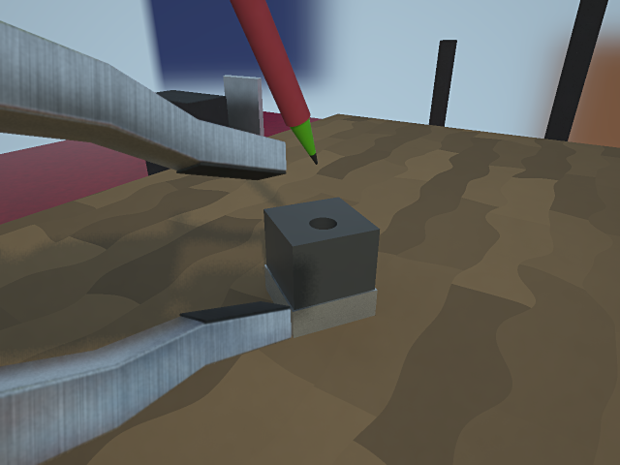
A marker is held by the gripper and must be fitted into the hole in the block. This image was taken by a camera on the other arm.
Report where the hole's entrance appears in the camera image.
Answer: (323, 223)

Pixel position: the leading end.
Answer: (316, 163)

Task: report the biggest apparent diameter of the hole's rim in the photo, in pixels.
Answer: 28

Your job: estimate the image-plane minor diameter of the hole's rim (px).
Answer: 12

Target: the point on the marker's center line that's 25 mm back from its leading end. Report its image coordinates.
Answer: (300, 124)

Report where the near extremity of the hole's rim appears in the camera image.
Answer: (323, 229)

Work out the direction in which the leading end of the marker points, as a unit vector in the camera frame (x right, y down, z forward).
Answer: [0.35, 0.68, 0.65]

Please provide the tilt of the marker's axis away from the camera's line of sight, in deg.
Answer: 57.9

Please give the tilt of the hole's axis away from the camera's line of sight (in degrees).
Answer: 64.3

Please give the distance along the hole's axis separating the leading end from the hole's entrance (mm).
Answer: 37

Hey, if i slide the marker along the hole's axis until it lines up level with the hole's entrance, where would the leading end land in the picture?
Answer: (316, 225)

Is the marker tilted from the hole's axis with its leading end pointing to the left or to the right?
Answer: right

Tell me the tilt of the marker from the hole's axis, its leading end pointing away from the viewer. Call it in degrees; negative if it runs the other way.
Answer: 17.2

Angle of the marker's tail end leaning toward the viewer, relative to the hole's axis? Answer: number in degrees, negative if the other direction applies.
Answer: 17.2
